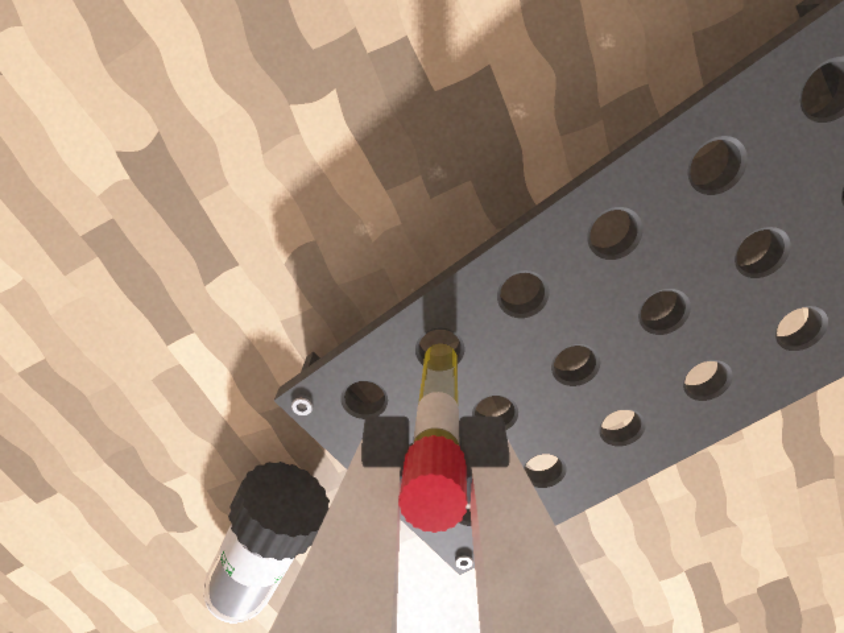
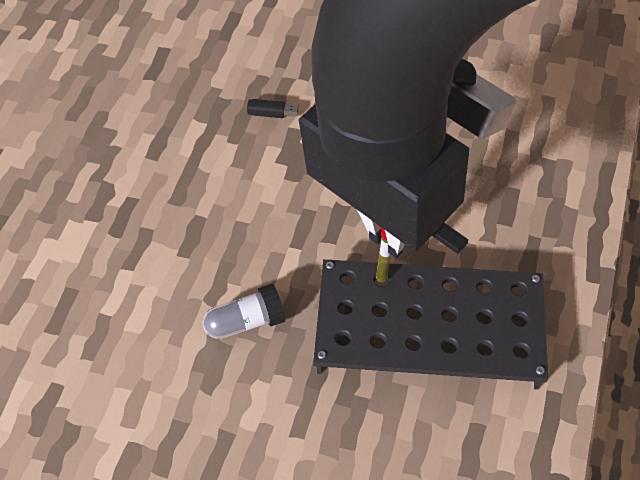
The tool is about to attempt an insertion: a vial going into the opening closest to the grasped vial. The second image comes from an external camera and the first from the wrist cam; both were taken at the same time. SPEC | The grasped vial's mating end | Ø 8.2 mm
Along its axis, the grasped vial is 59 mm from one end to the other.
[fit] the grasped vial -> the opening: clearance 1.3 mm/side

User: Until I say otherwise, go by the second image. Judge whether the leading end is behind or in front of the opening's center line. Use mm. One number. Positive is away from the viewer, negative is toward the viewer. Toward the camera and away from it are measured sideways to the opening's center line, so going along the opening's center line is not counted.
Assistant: -0.6
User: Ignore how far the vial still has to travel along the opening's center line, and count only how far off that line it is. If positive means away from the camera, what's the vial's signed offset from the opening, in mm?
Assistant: -0.6 mm
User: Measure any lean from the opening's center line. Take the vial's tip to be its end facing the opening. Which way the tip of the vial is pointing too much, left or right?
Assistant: It points too much to the left.
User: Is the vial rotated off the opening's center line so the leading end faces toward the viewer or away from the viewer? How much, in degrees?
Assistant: Toward, 9 deg
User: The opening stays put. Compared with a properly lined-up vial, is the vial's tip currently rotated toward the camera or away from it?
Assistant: The tip is rotated 9° toward the camera.
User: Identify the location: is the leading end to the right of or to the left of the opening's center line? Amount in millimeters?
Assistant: Left, 0.3 mm
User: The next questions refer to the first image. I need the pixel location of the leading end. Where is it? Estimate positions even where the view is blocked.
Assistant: (440, 357)
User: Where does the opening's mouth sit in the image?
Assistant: (439, 350)
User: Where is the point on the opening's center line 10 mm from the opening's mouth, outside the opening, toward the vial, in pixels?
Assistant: (441, 370)
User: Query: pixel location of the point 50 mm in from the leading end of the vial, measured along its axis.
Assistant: (434, 469)
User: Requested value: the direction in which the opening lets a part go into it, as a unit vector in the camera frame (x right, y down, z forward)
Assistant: [0.00, -0.44, 0.90]
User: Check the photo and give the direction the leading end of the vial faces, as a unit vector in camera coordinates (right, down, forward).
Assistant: [0.05, -0.30, 0.95]
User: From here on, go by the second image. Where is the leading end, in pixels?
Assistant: (381, 278)
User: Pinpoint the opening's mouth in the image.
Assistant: (381, 279)
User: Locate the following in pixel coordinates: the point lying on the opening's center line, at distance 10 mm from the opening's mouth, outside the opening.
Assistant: (382, 272)
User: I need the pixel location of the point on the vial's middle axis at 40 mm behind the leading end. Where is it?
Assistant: (387, 242)
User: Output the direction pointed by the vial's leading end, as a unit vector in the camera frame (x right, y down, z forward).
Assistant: [-0.05, 0.67, 0.74]
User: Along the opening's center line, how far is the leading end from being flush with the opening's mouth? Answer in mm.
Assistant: 2.6 mm
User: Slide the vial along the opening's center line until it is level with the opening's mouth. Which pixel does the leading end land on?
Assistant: (381, 280)
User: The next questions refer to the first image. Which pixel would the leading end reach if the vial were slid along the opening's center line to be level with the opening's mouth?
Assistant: (440, 352)
